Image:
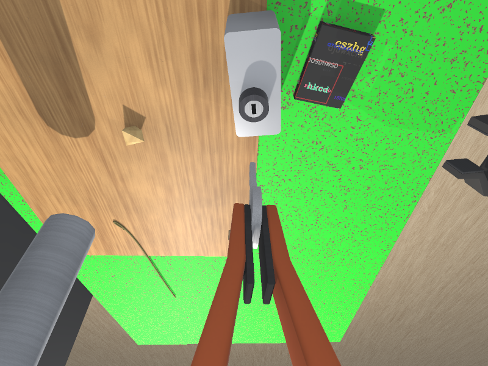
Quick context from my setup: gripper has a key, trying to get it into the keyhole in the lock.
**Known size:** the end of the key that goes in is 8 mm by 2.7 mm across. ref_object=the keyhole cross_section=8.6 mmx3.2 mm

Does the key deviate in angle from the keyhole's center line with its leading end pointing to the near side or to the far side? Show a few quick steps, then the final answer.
Leading end at [252, 166]
50 mm back along its center line: [254, 227]
If it were straight, that would be at [254, 242]
The difference has a component of 13.9 px to the near side
At about 1.45 px/mm, that's 13.9 / 1.45 = 9.6 mm
Its back end leans asin(9.6 / 50) = 11° that way, so its leading end points to the far side
So: far side

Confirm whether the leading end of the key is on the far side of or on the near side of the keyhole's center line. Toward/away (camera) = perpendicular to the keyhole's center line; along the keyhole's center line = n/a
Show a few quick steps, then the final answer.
Leading end at [252, 166], keyhole at [253, 109]
Gap along the axis ≈ 73.0 mm
Pushed straight in, it lands at [250, 101]
Its miss has a component of 7.4 px to the near side
Scale that way ≈ 1.23 px/mm
Offset = 7.4 / 1.23 = 6.0 mm
So: near side
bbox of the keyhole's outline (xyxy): [251, 103, 256, 114]
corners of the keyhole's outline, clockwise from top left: [251, 104], [255, 103], [256, 114], [252, 114]
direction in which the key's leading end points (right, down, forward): [0.00, -0.54, 0.84]
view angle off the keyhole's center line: 29 degrees
